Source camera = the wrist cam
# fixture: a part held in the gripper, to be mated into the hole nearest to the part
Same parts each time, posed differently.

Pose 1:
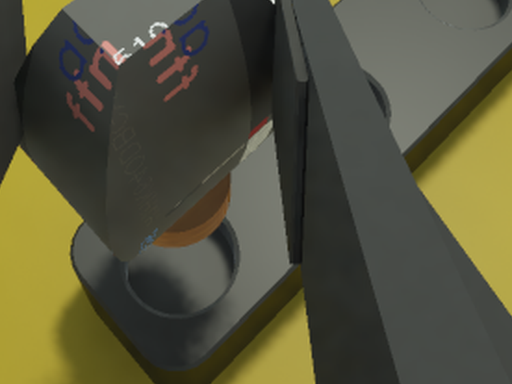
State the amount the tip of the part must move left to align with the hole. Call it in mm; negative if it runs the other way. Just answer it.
0.5
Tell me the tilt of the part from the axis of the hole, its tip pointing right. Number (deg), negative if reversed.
0
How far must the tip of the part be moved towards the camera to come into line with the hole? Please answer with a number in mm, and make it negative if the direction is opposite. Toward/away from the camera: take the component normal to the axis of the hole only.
3.1

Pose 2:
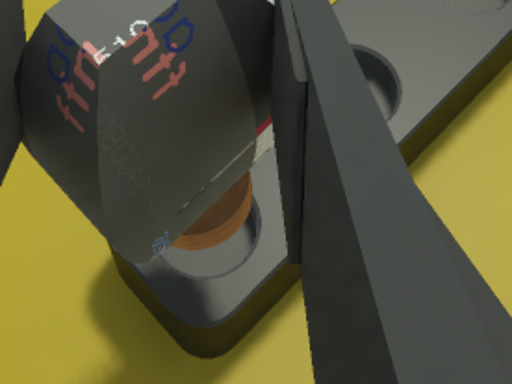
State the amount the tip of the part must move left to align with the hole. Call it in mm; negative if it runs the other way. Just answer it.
-0.8
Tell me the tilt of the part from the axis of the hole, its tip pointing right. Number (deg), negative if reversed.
5
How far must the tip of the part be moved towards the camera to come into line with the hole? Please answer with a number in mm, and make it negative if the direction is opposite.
-7.0

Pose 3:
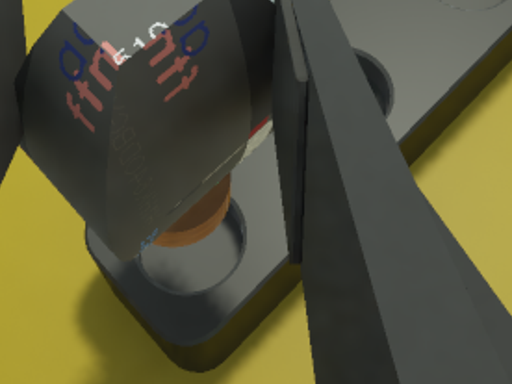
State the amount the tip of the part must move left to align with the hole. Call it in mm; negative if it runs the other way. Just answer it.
-0.7
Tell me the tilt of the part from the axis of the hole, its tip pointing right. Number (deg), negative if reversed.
-3
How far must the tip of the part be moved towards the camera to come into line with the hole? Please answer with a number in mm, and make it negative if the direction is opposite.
-1.9

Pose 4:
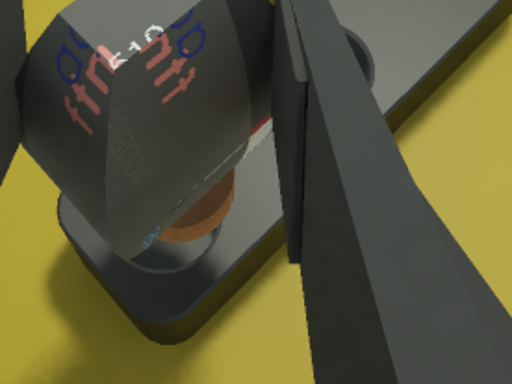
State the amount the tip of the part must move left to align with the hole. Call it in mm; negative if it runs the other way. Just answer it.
3.7
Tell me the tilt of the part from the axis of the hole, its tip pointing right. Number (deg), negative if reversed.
0
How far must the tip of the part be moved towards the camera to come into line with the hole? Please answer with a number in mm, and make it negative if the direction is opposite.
-3.4

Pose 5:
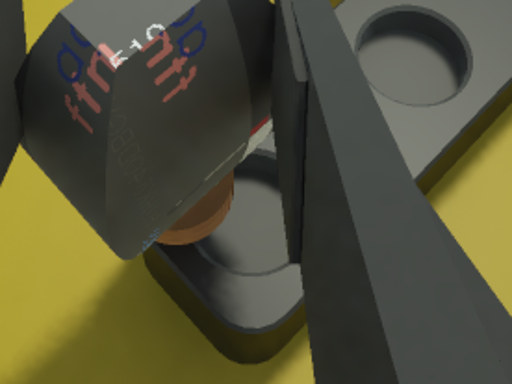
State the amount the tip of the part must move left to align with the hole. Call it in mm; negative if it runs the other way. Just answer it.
-13.1
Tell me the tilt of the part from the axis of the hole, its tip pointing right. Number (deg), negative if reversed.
0
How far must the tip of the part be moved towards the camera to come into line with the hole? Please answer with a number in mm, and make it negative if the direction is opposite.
1.7

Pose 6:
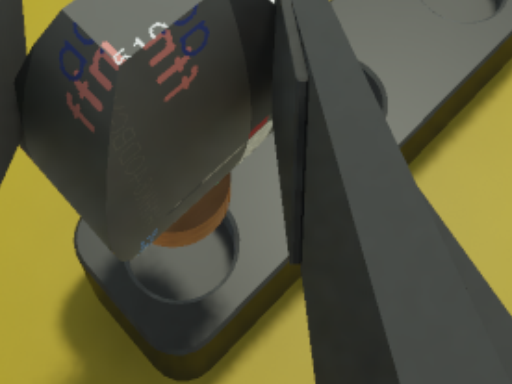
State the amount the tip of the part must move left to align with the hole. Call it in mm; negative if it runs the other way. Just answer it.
0.0
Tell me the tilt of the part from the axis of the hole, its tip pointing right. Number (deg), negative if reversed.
0
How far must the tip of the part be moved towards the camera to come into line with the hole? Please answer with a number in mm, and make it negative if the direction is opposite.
0.0

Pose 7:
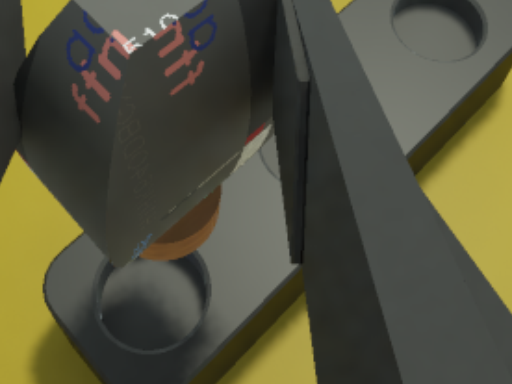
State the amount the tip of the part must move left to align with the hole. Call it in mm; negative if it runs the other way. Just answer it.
4.9
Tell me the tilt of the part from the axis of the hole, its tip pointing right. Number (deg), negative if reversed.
-3
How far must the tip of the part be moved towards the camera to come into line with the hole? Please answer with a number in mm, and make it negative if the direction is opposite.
4.4

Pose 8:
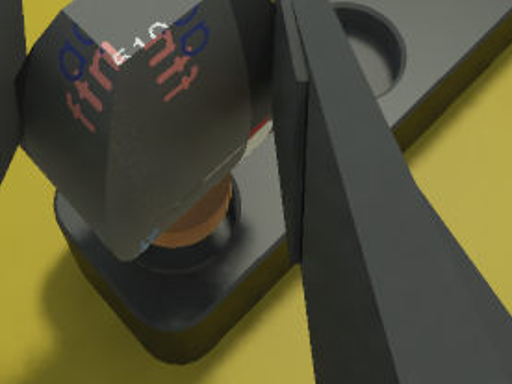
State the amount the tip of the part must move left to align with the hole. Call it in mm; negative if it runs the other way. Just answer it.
0.3
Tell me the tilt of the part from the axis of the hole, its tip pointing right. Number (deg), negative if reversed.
0
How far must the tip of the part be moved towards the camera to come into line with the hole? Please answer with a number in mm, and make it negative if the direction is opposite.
0.8
